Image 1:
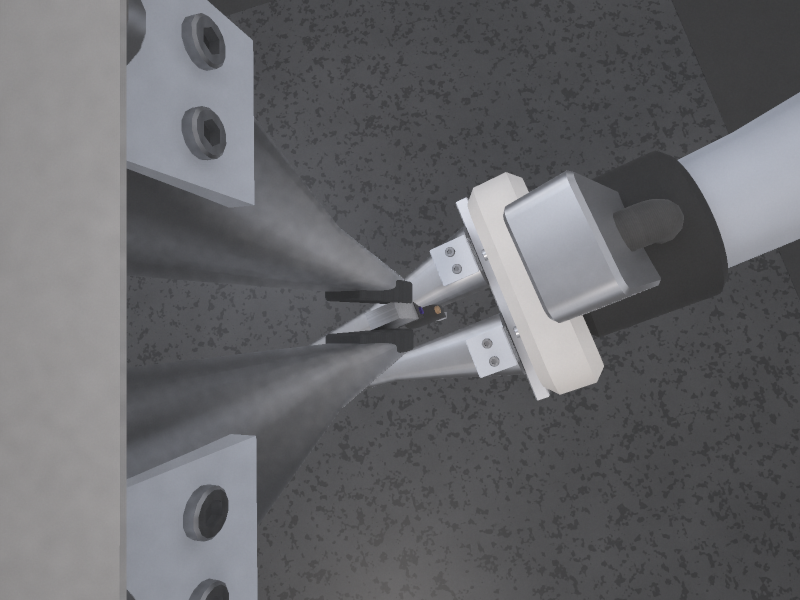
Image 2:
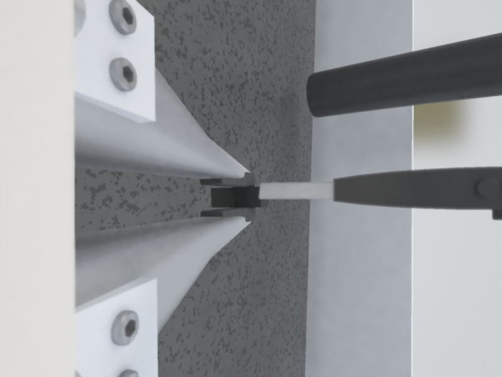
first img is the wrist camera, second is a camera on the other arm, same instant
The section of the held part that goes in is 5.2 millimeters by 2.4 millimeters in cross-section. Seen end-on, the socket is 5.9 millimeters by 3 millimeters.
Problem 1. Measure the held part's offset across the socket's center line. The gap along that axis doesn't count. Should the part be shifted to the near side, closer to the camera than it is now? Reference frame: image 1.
No
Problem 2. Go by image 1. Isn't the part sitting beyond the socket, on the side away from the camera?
No
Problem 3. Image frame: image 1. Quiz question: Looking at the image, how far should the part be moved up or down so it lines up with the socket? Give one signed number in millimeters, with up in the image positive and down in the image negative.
-15 mm
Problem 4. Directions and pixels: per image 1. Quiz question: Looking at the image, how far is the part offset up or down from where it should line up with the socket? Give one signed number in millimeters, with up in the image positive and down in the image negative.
+15 mm
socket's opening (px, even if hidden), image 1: (287, 382)
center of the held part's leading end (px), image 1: (442, 316)
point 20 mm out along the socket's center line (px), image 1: (264, 388)
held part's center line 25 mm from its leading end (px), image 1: (425, 316)
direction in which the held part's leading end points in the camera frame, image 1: [0.32, 0.04, 0.95]
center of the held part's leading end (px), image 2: (263, 191)
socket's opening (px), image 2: (264, 196)
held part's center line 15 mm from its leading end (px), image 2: (370, 190)
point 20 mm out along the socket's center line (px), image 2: (309, 195)
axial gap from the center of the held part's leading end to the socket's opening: 25 mm
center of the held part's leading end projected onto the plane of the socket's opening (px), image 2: (124, 194)
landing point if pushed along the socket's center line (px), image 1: (455, 316)
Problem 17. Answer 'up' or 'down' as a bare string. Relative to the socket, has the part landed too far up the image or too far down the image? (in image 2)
up
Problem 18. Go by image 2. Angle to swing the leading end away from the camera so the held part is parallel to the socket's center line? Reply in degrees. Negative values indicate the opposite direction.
0
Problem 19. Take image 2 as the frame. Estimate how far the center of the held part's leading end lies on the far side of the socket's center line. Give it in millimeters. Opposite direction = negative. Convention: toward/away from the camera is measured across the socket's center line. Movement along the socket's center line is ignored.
-91
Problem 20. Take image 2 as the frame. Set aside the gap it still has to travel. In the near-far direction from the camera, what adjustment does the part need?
Move it farther from the camera.
